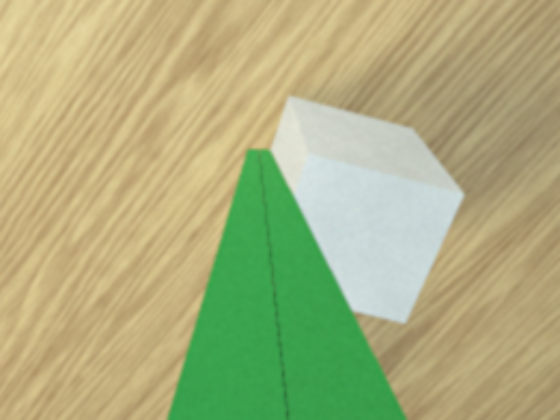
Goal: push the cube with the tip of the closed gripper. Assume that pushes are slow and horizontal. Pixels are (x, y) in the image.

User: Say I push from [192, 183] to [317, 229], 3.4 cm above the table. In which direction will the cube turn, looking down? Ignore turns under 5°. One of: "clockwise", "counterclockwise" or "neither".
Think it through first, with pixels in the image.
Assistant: In the image, it goes mostly right.
The center of mass is at [342, 201]. Projected to the push's height, it's at [349, 219].
The push's line passes below the center of mass.
Pushing right, below the center of mass, turns it counterclockwise.
Answer: counterclockwise
